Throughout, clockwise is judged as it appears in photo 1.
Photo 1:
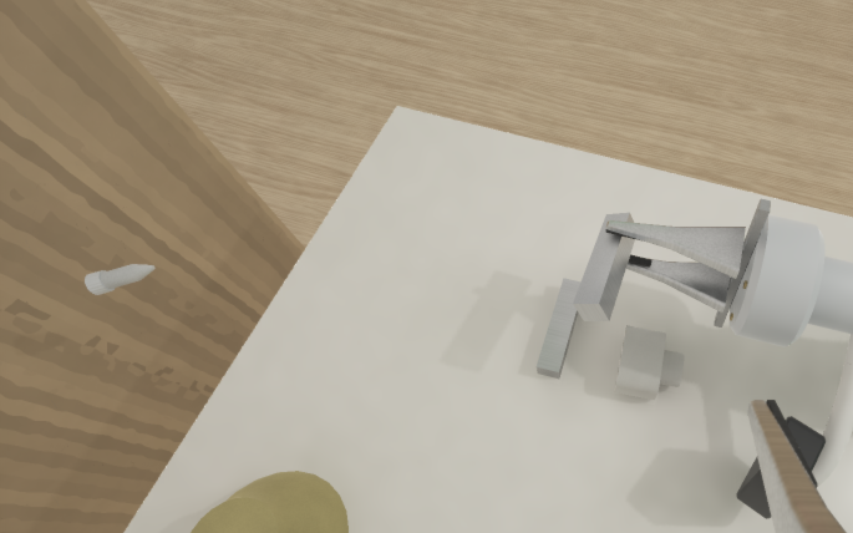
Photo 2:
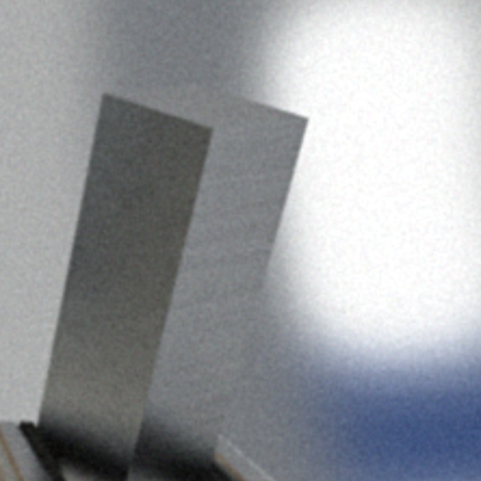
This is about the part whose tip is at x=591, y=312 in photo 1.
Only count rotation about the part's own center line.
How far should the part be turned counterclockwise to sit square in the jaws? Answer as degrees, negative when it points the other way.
-24
